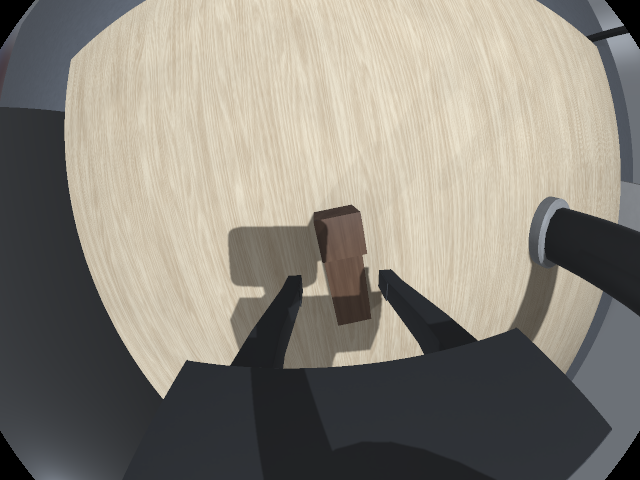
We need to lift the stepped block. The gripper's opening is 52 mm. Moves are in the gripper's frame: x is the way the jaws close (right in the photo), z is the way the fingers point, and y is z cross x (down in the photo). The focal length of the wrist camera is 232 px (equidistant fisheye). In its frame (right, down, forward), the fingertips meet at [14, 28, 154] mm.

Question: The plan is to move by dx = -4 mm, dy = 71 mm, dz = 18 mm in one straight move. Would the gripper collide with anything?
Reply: No.

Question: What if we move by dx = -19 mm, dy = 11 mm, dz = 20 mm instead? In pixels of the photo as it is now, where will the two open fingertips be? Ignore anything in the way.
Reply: [280, 284] and [347, 281]

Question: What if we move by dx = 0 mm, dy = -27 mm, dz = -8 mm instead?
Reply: [298, 248] and [384, 243]

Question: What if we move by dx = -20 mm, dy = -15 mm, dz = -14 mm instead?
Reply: [266, 272] and [352, 268]

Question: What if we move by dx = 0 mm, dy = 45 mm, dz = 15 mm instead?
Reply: [307, 323] and [370, 319]

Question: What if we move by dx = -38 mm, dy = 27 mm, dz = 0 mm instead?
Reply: [254, 316] and [324, 315]

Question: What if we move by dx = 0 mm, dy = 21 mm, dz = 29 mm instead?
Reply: [306, 290] and [368, 286]
